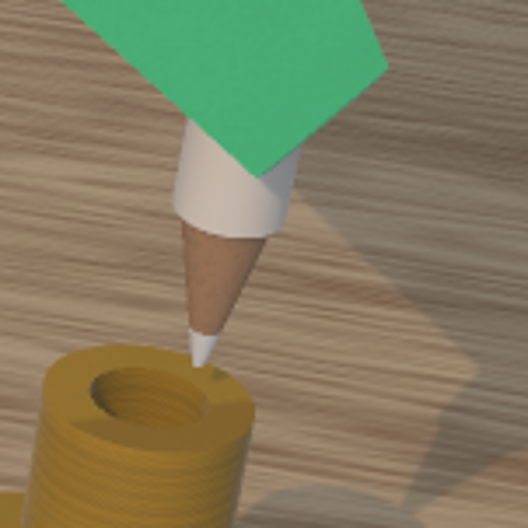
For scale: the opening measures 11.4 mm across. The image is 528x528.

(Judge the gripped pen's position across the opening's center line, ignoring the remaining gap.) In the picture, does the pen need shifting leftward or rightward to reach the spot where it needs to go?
It needs shifting leftward.
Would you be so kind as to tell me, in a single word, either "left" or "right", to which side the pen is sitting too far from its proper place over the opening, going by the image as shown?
right
